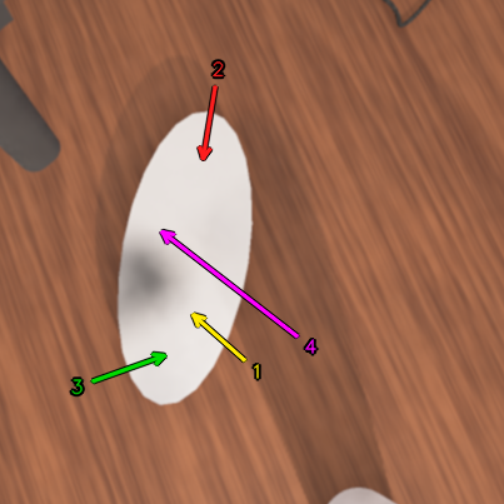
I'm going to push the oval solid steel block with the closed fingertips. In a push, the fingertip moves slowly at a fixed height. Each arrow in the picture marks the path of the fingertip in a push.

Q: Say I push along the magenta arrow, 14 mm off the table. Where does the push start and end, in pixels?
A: From [296, 336] to [162, 232]

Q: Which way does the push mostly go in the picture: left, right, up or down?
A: left

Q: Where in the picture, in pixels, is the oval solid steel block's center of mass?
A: [185, 254]

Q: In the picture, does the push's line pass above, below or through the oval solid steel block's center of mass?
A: Through it

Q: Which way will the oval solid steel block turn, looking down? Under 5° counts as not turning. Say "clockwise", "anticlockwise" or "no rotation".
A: no rotation
